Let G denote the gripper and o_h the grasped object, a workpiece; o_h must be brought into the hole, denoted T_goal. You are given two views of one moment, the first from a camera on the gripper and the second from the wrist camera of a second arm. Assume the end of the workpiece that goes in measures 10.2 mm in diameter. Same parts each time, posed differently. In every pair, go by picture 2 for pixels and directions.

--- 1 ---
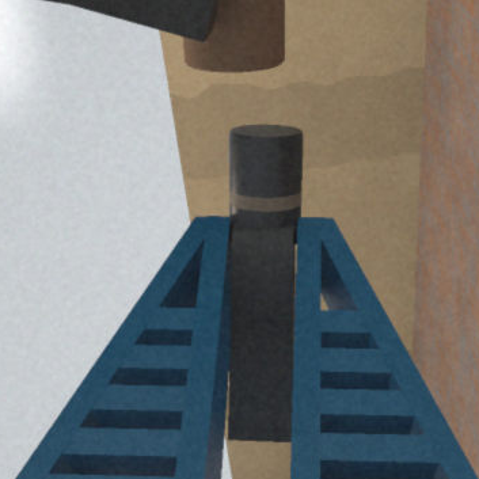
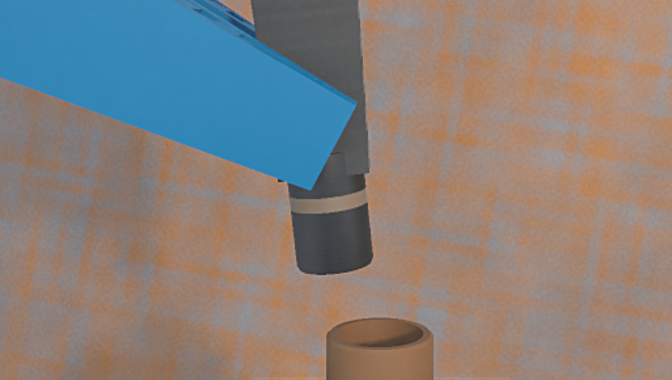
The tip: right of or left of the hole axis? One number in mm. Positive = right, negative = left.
-6

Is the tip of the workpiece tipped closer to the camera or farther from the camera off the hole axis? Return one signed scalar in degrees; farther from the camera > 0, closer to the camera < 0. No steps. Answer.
+1

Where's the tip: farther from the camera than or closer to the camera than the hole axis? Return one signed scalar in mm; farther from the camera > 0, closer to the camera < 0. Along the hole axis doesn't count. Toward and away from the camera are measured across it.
+5

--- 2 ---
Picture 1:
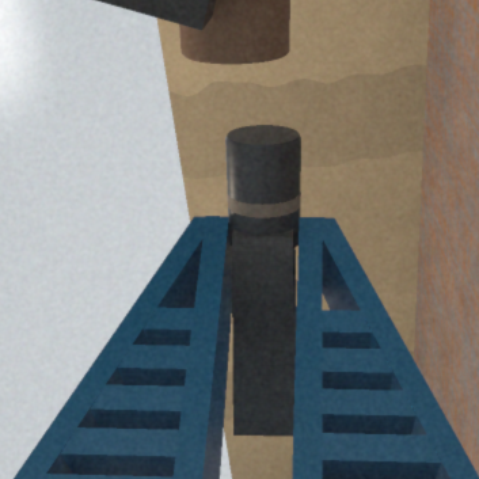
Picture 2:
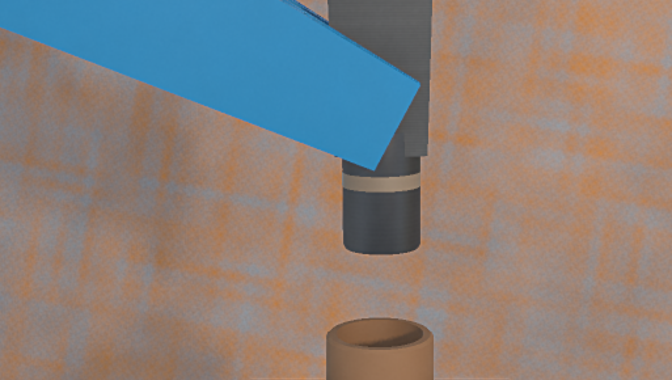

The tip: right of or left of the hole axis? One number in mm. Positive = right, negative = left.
0

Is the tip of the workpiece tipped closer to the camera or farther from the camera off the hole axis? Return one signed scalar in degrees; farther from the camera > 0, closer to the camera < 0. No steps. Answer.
0

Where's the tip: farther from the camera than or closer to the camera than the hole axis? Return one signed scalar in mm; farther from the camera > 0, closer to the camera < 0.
+3

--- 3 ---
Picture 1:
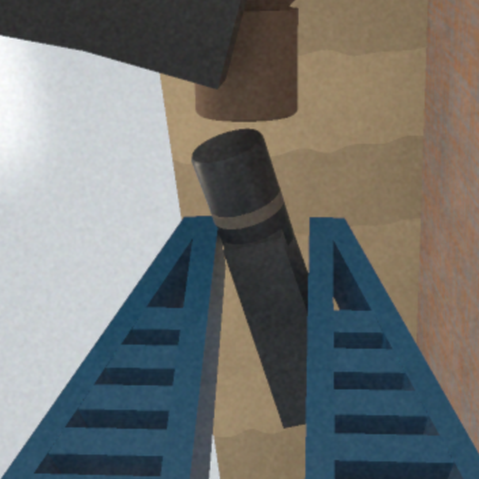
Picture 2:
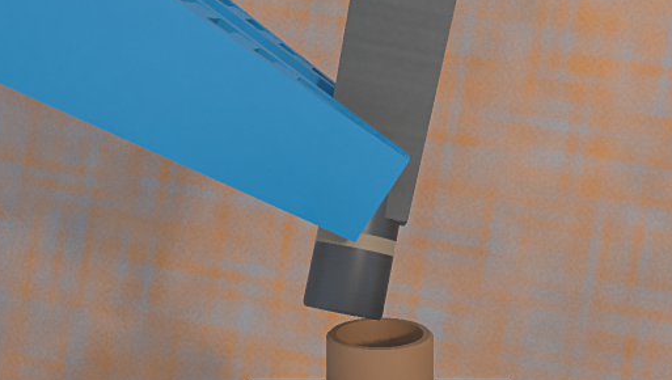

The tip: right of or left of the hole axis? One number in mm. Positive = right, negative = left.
-5

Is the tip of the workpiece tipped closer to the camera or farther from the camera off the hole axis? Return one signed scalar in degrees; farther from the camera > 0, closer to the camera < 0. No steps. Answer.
-16

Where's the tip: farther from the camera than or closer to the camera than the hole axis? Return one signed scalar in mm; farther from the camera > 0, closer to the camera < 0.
-2

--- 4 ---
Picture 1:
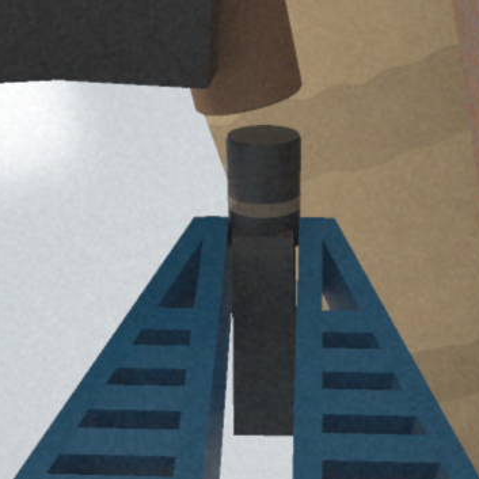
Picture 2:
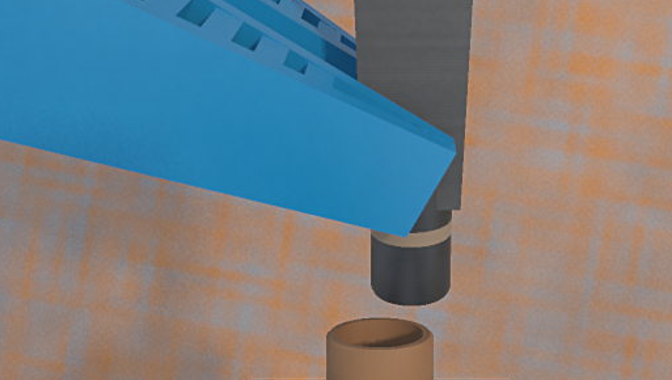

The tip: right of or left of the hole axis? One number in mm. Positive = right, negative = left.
+4

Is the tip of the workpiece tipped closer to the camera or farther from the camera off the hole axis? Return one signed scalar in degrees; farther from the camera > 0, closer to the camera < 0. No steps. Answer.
+12

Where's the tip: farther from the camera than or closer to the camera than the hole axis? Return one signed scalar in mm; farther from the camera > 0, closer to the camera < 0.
0

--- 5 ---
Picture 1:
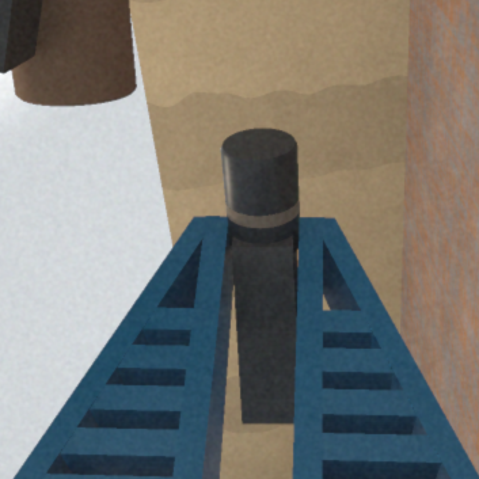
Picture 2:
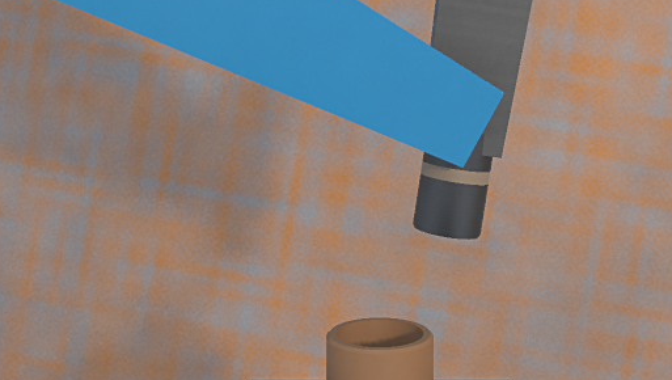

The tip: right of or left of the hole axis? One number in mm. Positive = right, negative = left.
+9

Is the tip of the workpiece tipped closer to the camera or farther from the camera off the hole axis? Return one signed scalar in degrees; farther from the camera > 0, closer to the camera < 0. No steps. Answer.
-2

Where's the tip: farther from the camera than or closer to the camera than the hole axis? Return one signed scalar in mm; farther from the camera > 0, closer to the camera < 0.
+21
